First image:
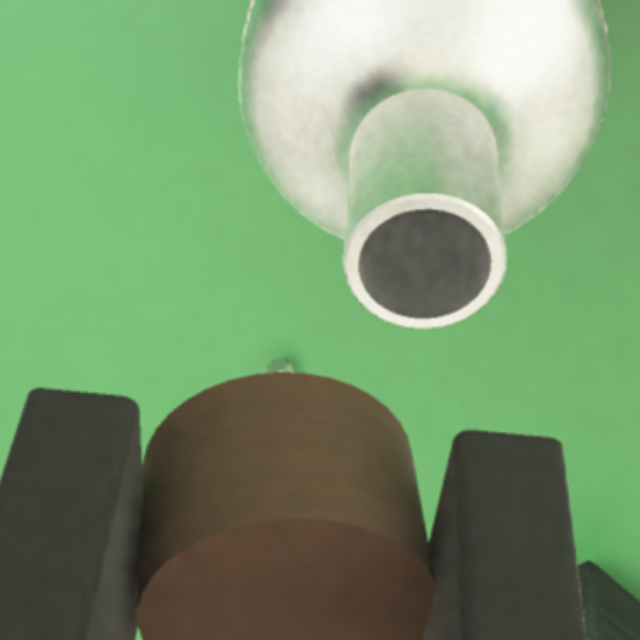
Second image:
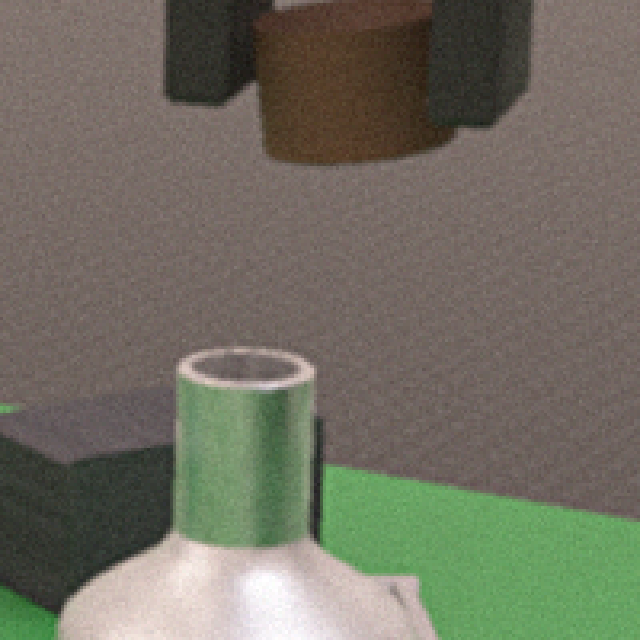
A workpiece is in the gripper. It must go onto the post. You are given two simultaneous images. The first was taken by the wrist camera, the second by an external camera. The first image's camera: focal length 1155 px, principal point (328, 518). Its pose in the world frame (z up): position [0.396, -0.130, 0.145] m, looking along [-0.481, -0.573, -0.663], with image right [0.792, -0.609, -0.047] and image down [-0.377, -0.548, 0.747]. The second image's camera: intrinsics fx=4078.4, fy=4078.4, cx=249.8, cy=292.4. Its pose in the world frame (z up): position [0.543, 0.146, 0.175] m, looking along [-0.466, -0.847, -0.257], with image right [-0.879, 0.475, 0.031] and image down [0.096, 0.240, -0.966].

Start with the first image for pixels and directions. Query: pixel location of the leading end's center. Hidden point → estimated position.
(278, 470)

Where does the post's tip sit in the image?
(424, 266)

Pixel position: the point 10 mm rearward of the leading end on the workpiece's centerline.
(287, 589)

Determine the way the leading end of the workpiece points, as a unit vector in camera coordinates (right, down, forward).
[-0.08, -0.75, 0.66]

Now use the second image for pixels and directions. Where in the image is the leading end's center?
(360, 145)

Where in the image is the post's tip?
(246, 367)

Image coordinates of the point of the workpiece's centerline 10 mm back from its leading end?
(350, 38)

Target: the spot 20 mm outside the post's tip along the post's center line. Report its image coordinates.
(252, 159)

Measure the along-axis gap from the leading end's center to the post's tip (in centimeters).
2.2 cm

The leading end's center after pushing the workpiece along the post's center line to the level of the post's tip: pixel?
(351, 372)

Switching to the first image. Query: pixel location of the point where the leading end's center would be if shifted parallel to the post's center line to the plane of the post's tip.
(299, 273)

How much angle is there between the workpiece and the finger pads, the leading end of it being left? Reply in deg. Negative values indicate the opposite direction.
7.4

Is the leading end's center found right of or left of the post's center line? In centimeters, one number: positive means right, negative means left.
-1.0

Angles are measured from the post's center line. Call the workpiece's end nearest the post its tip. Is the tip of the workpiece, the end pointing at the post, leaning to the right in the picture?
No

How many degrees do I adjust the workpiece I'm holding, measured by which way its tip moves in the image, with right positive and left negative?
7.4°

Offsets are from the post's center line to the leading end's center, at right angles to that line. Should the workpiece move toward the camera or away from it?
toward

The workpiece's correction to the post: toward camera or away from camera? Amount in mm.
Toward camera, 1 mm.

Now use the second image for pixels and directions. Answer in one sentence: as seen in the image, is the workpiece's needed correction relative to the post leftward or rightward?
Its needed correction is leftward.
